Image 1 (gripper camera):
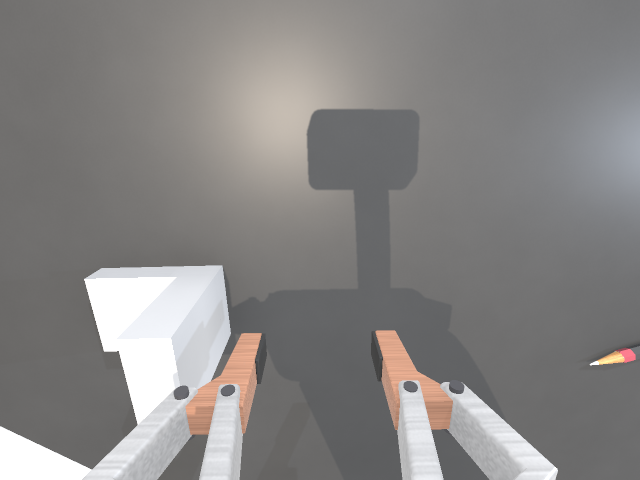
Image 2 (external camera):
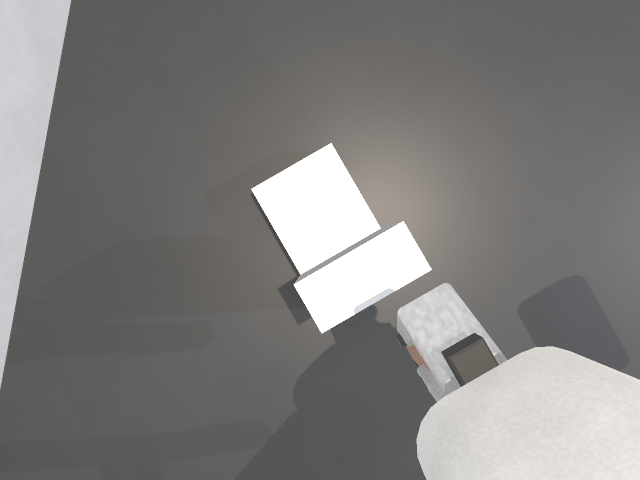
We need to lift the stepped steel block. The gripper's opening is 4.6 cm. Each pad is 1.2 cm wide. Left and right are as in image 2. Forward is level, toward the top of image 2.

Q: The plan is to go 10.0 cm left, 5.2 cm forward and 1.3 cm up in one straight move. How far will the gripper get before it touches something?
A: About 2.5 cm
